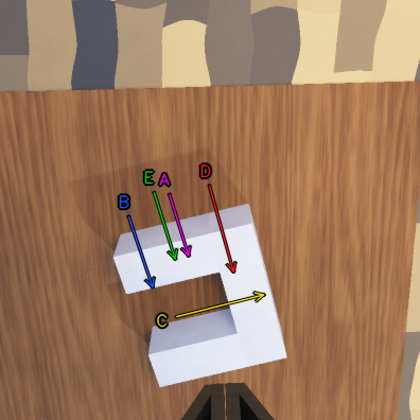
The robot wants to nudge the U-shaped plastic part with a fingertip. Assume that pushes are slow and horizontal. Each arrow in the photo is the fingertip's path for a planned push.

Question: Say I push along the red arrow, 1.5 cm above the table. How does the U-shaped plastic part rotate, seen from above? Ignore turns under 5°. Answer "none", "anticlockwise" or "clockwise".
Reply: clockwise
